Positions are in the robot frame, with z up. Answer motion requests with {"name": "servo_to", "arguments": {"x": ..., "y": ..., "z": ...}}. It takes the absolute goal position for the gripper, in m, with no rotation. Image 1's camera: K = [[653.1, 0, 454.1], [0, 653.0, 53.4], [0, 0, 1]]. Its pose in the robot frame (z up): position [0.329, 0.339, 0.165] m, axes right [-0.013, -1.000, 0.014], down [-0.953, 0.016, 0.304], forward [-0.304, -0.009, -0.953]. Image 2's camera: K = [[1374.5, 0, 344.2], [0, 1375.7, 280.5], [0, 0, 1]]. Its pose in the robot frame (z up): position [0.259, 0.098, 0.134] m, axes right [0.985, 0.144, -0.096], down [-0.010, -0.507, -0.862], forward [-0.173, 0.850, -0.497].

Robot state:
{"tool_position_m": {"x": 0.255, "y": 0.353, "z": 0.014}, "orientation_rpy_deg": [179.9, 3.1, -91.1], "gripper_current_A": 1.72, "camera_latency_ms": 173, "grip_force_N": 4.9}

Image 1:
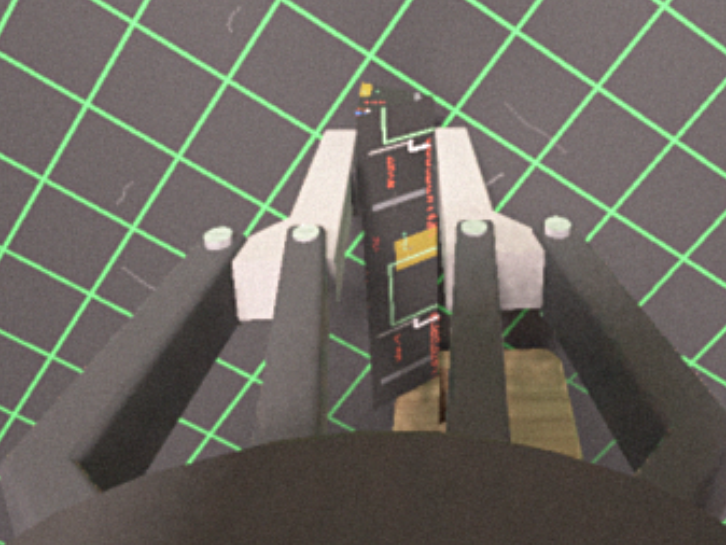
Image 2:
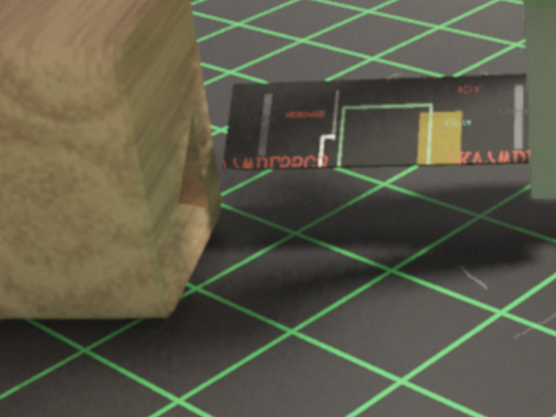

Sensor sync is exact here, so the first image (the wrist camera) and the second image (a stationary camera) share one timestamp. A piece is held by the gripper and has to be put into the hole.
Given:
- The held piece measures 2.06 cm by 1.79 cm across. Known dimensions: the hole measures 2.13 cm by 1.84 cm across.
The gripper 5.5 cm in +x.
{"name": "servo_to", "arguments": {"x": 0.310, "y": 0.353, "z": 0.014}}
